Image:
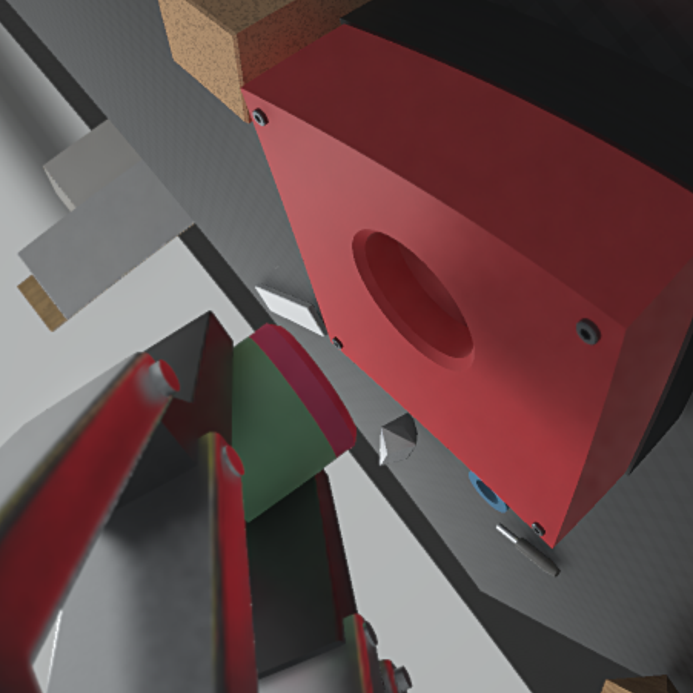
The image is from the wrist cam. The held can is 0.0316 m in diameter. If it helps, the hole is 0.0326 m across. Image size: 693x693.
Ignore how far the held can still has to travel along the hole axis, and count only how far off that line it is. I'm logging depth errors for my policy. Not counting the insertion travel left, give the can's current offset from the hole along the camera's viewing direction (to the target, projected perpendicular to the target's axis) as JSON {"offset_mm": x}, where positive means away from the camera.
{"offset_mm": 7.1}
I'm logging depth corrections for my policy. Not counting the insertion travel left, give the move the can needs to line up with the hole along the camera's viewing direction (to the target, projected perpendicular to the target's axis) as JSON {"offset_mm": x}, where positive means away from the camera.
{"offset_mm": -7.1}
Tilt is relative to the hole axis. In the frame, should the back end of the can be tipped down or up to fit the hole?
down
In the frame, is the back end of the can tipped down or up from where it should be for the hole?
up
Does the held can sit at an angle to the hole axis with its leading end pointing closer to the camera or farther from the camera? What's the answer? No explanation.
closer
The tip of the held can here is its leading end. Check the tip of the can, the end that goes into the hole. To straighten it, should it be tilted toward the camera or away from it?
Away from it
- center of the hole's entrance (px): (410, 302)
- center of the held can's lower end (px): (317, 379)
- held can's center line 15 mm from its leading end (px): (259, 421)
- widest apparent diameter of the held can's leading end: 131 px
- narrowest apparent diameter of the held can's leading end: 16 px
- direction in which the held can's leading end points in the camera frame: [0.81, -0.58, 0.01]
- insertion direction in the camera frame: [0.78, -0.62, 0.09]
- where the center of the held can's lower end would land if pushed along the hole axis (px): (402, 310)
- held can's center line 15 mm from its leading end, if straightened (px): (262, 424)
